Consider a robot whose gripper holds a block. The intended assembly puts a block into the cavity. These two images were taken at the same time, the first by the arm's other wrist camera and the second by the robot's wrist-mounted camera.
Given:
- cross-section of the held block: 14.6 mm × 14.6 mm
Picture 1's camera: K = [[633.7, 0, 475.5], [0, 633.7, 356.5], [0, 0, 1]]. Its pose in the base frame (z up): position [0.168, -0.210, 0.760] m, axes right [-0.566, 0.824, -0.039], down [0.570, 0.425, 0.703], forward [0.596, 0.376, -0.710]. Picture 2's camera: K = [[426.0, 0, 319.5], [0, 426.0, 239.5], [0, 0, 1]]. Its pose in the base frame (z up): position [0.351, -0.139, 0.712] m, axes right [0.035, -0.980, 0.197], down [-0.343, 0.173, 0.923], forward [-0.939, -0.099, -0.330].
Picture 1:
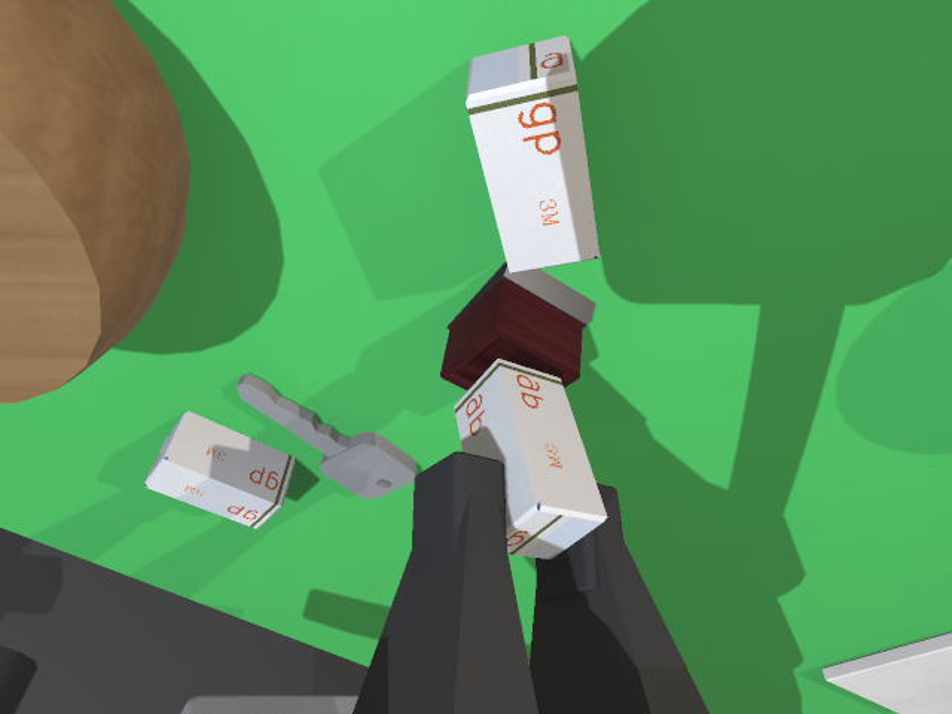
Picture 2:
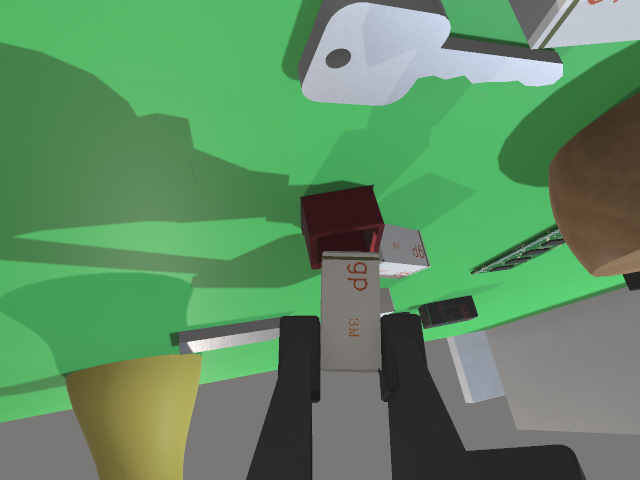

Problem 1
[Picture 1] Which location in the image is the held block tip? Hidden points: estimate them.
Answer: [506, 389]
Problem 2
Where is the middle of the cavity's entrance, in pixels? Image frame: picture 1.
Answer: [508, 376]
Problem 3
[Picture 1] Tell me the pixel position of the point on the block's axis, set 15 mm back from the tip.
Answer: [524, 456]
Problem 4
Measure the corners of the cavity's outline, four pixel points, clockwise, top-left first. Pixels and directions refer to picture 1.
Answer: [453, 376], [498, 340], [565, 376], [516, 407]
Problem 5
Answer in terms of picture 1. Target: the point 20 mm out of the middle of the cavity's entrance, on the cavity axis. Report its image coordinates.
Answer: [495, 470]
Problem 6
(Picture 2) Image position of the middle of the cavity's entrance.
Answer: [345, 248]
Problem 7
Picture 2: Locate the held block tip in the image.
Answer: [348, 257]
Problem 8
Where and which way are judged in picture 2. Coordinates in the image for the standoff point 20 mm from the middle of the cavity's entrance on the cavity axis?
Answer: [363, 315]
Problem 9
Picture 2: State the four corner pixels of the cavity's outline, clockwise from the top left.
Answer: [318, 238], [375, 228], [369, 256], [318, 265]
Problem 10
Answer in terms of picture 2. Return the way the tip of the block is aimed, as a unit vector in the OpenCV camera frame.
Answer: [0.02, -0.96, 0.29]
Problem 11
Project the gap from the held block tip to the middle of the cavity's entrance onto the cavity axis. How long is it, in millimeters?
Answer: 3.1 mm
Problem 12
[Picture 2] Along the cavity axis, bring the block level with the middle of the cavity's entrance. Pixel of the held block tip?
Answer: [345, 248]
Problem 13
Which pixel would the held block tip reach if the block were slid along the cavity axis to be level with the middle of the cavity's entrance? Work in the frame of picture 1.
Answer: [508, 376]
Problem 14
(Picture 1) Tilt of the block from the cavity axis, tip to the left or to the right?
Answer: left
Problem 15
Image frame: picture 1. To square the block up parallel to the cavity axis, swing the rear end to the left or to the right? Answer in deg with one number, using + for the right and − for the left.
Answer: -18
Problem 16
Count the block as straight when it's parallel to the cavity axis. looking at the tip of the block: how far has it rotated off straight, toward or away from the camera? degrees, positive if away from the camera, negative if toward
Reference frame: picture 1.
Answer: +5°
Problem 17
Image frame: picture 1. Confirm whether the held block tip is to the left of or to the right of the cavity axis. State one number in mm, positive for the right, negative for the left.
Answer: 0.0
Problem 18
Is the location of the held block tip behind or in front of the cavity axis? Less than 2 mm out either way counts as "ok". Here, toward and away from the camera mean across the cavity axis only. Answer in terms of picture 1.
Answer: ok
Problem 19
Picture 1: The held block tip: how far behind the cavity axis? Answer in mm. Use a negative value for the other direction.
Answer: 0.0
